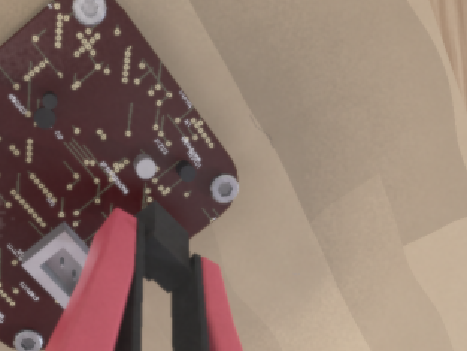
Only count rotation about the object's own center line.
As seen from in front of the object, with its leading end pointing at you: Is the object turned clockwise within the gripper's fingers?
no

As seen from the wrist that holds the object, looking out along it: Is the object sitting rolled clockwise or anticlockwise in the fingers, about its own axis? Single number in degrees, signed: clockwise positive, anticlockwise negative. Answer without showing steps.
+15

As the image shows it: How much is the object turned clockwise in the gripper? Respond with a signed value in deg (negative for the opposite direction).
+15

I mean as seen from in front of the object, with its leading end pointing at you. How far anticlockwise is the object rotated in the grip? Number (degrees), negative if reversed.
+15
